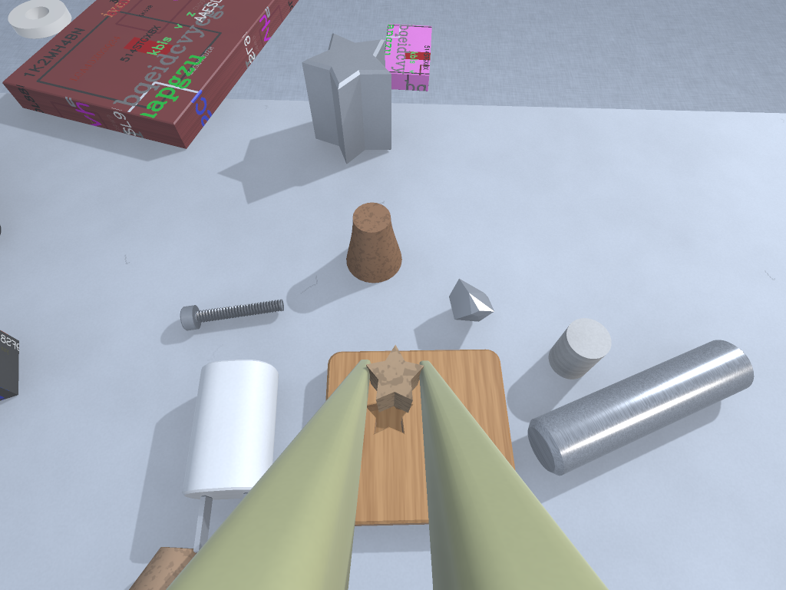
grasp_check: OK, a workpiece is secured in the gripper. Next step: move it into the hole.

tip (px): (394, 392)
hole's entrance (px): (388, 412)
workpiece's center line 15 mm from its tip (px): (394, 383)
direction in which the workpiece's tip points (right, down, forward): [-0.02, 0.34, 0.94]
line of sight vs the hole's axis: 15°

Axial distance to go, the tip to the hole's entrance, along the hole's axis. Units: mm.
Can't tell exactly when looking along the axis: about 16 to 33 mm. A side view would help.
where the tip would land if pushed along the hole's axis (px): (393, 419)
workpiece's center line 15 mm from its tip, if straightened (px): (394, 374)

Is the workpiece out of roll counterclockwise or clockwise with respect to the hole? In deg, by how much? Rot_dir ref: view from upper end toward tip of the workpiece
2° clockwise

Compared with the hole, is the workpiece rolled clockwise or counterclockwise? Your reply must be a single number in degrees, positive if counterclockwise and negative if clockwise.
-2

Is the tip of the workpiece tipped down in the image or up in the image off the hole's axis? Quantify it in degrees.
9° up

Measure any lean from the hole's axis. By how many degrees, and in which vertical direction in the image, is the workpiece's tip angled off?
9° up

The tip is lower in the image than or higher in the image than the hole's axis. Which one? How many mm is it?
2.4 mm lower

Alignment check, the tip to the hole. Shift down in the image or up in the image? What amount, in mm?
2.4 mm up

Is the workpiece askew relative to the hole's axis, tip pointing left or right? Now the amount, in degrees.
0°
